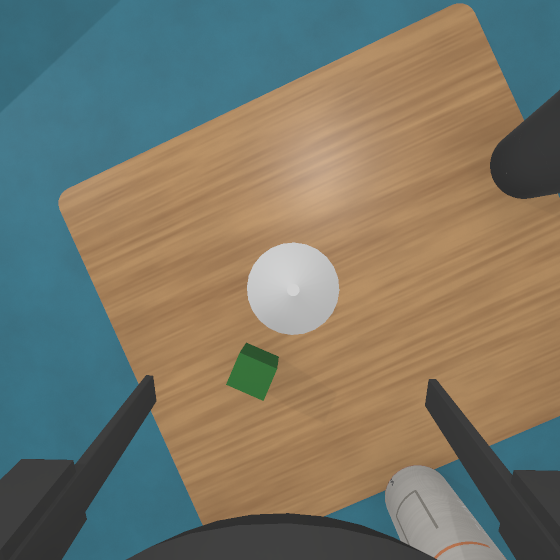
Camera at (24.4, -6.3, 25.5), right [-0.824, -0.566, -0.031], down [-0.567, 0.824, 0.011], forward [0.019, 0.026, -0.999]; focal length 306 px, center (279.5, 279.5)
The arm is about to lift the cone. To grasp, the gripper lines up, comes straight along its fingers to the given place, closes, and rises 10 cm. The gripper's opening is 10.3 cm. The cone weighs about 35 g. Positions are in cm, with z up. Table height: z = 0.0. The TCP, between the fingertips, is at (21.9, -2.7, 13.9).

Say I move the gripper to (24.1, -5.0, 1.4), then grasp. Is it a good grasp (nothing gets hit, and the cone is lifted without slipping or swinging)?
No.

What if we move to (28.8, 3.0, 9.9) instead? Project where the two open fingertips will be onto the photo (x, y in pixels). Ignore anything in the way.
(22, 373) and (216, 376)

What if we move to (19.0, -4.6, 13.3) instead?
(247, 386) and (510, 390)

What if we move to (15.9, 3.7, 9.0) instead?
(218, 513) and (409, 518)

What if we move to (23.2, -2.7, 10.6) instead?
(164, 349) and (374, 351)

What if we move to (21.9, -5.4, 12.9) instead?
(201, 326) and (454, 328)

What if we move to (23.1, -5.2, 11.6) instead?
(186, 309) and (414, 311)

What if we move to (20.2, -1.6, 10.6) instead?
(201, 402) and (412, 406)
